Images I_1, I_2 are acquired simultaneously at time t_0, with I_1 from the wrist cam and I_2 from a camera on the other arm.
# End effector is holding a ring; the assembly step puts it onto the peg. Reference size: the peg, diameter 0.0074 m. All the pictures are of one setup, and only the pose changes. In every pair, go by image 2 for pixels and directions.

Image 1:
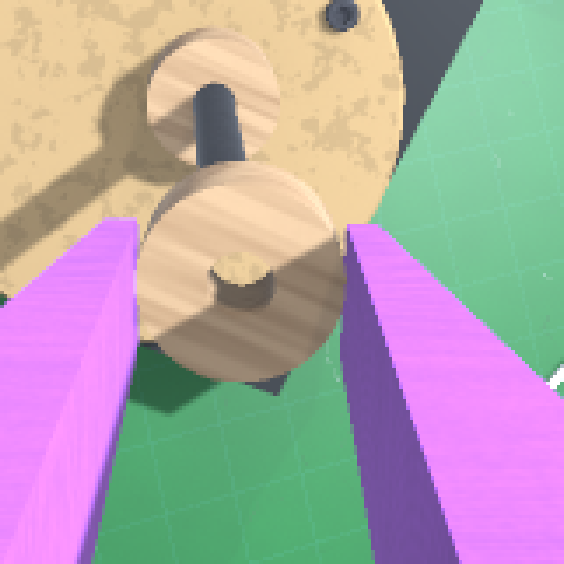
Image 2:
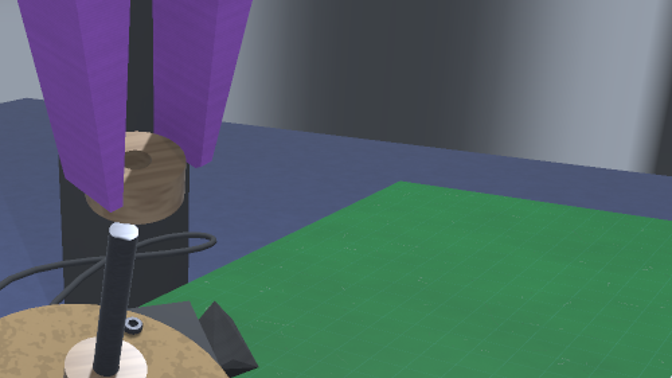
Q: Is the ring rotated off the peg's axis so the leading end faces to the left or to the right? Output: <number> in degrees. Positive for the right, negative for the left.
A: 6
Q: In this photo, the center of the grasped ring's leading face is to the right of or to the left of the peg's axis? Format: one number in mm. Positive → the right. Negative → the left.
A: 1.4
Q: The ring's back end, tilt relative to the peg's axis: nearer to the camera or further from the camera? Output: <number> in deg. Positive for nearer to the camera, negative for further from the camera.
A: 0
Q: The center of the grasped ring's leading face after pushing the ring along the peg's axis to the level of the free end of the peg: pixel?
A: (129, 231)

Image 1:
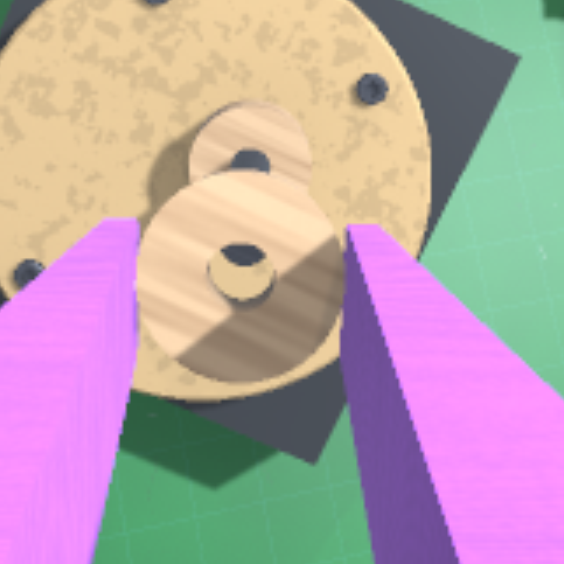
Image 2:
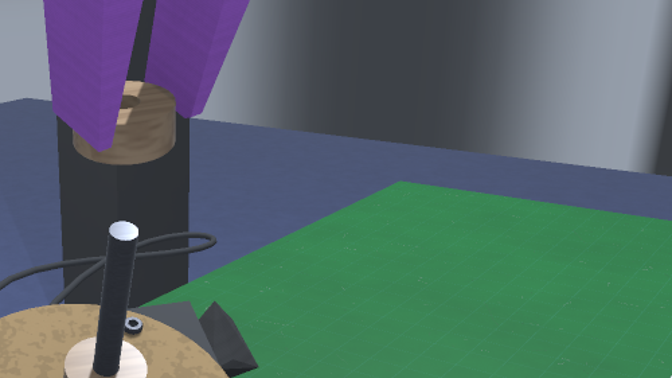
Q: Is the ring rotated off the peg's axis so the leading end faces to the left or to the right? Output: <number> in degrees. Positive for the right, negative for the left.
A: 8
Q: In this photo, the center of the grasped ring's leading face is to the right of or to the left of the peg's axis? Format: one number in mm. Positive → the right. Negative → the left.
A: -2.7
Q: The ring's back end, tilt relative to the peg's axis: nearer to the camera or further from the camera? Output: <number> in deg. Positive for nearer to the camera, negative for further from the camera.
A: -8
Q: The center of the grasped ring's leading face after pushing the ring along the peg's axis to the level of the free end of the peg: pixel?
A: (114, 222)
